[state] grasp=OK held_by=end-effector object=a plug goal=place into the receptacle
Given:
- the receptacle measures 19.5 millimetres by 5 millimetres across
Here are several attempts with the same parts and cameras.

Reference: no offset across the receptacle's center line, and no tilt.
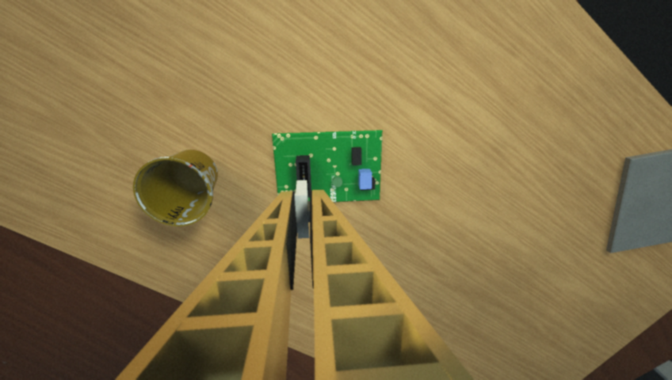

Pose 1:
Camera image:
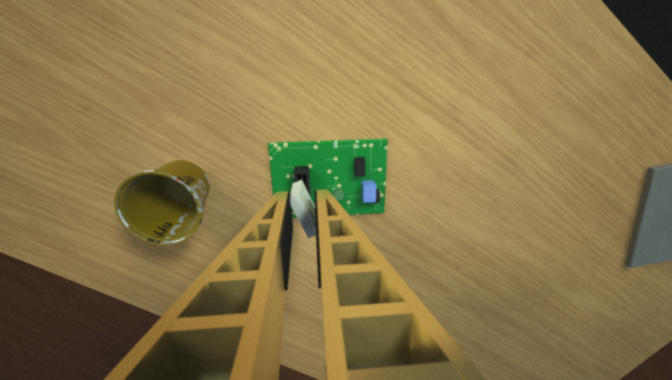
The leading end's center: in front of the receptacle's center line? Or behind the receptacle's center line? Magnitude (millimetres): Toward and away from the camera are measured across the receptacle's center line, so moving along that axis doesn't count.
In front, 1 mm
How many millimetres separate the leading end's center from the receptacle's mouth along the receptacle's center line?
10 mm

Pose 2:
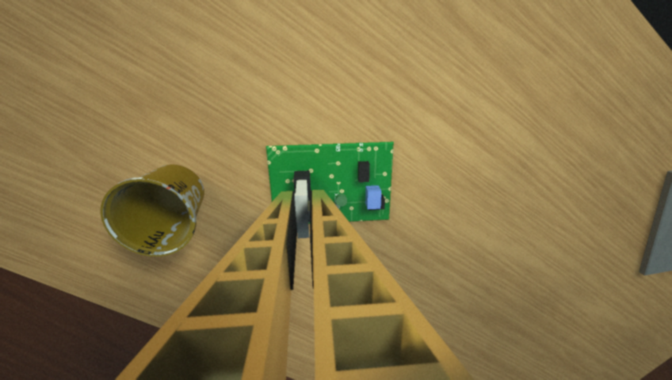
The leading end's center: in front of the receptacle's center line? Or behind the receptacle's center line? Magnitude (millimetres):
0 mm
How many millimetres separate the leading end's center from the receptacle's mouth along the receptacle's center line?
0 mm

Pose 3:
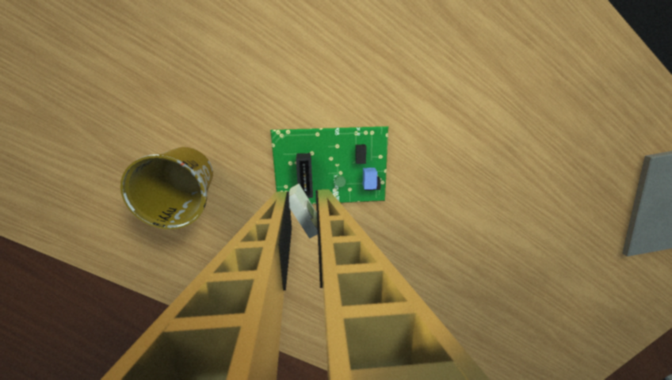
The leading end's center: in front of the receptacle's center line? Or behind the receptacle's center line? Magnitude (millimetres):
Behind, 6 mm
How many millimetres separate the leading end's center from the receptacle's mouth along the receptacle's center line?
16 mm

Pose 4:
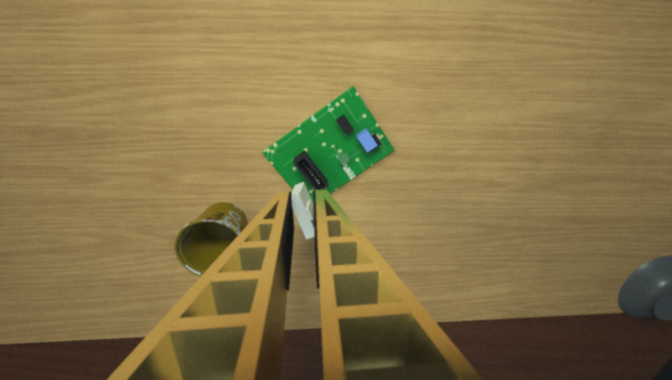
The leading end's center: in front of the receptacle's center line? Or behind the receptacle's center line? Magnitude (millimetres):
Behind, 5 mm
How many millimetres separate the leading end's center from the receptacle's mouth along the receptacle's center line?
24 mm

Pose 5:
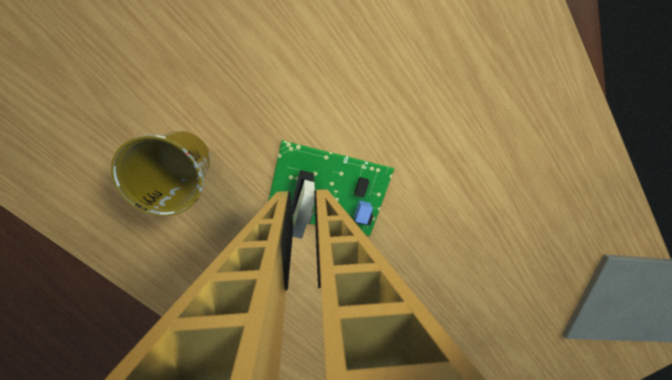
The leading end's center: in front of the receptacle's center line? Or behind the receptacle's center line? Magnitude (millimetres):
In front, 4 mm
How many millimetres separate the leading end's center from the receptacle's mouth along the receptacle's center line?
10 mm

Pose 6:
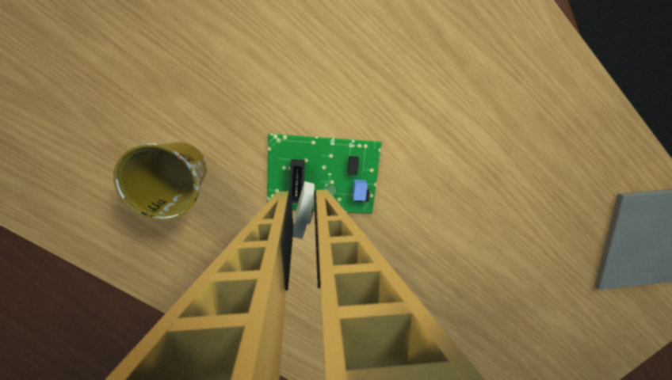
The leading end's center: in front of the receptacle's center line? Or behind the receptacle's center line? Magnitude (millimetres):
Behind, 2 mm
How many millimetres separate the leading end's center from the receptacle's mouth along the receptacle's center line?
19 mm

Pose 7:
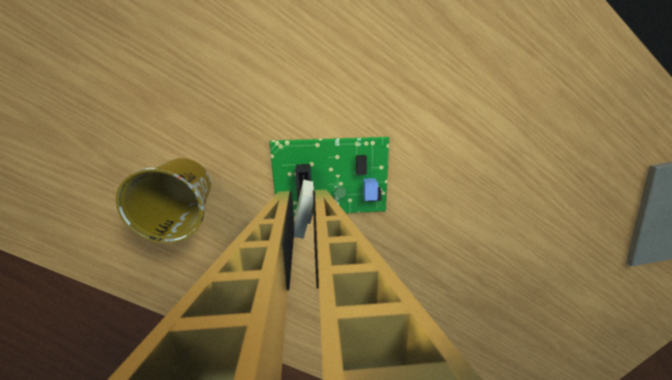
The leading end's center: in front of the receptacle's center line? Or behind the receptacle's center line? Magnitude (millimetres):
0 mm
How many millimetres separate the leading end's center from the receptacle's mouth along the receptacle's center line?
11 mm
